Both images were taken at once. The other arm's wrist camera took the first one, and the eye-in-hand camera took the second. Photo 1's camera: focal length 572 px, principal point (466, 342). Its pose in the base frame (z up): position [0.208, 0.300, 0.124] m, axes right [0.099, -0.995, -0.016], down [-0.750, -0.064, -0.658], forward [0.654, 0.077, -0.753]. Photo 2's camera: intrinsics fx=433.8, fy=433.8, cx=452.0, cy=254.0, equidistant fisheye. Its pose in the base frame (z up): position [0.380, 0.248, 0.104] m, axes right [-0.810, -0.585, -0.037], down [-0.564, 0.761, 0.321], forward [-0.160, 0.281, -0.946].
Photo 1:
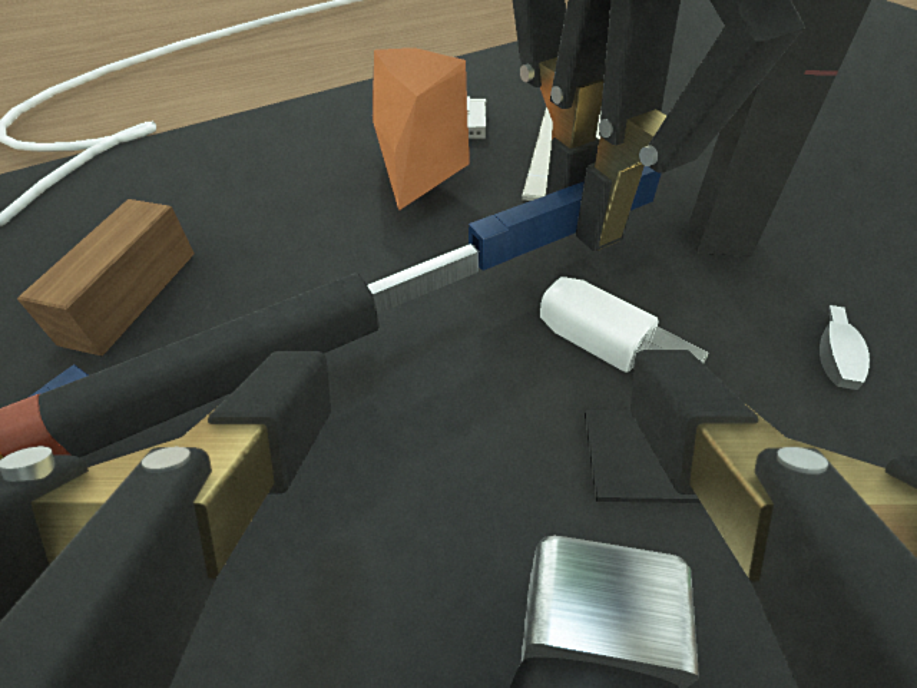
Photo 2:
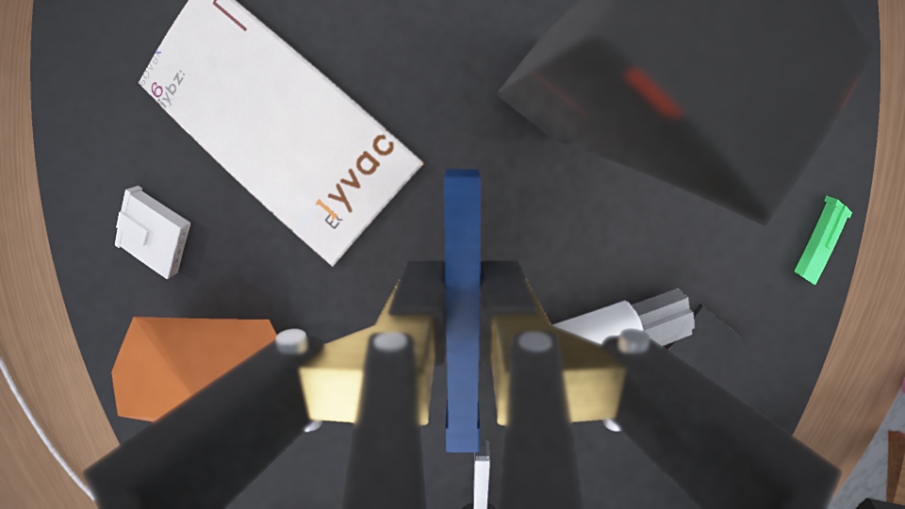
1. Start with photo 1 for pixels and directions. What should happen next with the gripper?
Shift the held part 2.6 mm down in the image and 4.6 mm closer to the camera. Then slide it straight on.
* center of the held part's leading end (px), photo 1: (475, 247)
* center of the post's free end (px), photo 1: (476, 257)
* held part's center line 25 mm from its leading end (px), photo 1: (546, 220)
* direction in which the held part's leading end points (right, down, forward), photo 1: [-0.86, 0.39, -0.34]
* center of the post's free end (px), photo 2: (482, 448)
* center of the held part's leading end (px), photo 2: (462, 437)
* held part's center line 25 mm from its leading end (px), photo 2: (462, 356)
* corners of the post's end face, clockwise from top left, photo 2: (476, 439), (488, 439), (488, 457), (476, 457)
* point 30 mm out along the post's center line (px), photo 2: (485, 352)
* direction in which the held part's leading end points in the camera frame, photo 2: [0.01, 0.95, 0.31]
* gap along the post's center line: 2.8 mm
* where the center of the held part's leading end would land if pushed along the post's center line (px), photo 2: (462, 444)
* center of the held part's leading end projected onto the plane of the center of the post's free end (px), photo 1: (467, 251)
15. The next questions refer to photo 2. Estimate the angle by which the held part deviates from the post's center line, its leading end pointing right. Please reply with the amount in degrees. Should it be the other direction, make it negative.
0
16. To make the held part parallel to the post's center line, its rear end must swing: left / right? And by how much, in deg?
0°
